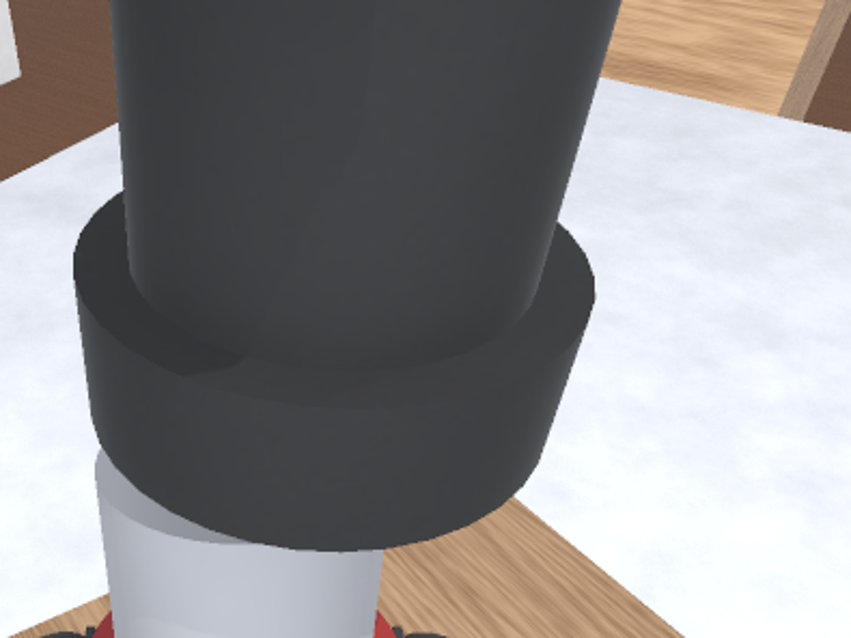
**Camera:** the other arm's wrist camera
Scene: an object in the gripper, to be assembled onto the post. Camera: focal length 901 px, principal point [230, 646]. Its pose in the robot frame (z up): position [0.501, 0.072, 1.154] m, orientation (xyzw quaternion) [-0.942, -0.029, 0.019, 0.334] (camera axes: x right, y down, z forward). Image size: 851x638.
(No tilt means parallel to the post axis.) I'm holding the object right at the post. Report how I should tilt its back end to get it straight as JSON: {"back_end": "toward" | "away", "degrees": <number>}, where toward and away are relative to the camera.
{"back_end": "away", "degrees": 10}
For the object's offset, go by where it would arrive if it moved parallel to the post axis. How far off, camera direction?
2.5 mm too close to the camera.
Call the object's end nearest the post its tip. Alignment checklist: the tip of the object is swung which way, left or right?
left
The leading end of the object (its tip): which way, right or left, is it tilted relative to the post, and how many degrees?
Left, 2°
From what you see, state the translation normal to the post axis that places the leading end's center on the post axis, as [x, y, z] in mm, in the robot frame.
[-5.9, 2.4, -0.5]
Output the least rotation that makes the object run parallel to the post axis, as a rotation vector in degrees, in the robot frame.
[-10, -2, 0]
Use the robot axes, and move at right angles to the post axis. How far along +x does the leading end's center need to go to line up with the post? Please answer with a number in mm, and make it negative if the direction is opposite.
-5.9
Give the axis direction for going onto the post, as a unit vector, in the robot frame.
[0.01, -0.17, -0.98]
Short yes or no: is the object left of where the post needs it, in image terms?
No
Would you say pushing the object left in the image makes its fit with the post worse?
No
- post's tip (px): [243, 460]
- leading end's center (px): [316, 396]
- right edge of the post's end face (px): [393, 462]
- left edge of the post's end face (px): [96, 457]
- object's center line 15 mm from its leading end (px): [336, 202]
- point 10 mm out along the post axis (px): [243, 347]
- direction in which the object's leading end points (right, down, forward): [-0.01, 0.64, 0.77]
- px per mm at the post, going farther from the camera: 5.8
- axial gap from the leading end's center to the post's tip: 7.2 mm
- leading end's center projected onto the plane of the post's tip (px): [312, 476]
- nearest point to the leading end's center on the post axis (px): [243, 381]
